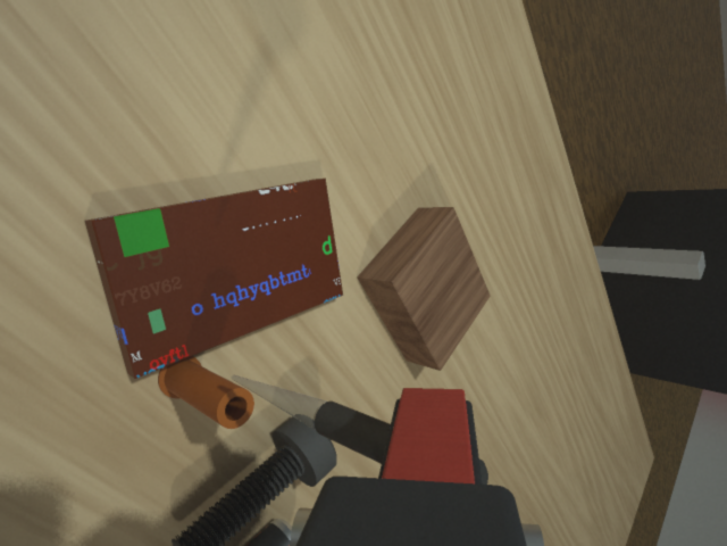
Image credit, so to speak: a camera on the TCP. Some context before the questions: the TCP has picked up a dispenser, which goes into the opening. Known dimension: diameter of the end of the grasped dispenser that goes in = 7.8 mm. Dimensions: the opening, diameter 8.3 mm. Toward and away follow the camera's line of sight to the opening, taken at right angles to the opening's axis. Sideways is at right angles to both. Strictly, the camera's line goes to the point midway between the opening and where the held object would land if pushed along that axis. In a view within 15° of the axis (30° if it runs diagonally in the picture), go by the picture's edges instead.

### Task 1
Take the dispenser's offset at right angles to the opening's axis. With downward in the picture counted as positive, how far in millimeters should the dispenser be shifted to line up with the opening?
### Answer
+8 mm
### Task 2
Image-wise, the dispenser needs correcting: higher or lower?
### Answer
Lower
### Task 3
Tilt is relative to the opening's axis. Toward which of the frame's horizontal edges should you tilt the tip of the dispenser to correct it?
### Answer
Toward the top edge
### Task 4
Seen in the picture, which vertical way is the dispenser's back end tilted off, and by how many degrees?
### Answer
Up, 2°
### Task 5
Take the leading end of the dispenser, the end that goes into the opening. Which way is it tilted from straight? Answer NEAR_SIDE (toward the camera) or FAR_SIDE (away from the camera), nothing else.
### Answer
NEAR_SIDE
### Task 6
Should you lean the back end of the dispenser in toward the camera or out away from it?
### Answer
toward
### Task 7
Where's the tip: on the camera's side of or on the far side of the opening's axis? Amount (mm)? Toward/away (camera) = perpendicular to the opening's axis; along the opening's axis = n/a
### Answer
Camera's side, 13 mm
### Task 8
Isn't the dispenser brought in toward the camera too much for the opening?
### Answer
Yes
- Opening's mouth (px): (236,408)
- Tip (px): (233,377)
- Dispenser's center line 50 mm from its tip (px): (344,425)
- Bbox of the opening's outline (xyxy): [224, 396, 247, 420]
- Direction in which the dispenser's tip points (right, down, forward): [-0.72, -0.08, 0.69]
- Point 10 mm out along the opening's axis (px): (251,417)
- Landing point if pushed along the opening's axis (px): (220,370)
